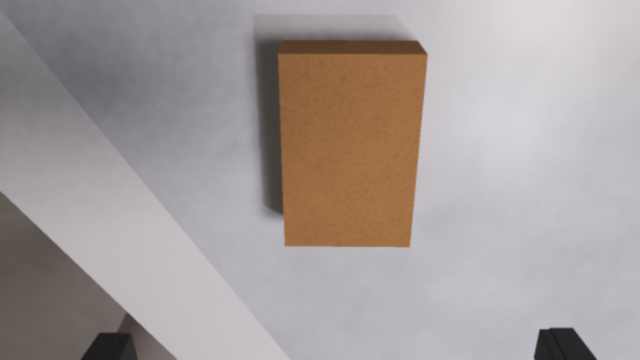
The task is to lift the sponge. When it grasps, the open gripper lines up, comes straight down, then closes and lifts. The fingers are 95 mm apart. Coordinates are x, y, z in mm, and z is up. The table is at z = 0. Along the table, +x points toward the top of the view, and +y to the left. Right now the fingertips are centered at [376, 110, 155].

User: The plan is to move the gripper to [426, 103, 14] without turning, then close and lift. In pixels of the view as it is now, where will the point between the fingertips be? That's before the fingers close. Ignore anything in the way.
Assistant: [348, 19]

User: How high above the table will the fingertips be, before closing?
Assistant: 14 mm

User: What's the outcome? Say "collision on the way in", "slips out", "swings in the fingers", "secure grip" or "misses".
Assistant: misses

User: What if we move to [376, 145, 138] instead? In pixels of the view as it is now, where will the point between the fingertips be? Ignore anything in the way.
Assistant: [204, 296]

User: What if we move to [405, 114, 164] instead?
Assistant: [317, 265]

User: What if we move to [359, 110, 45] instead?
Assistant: [331, 191]
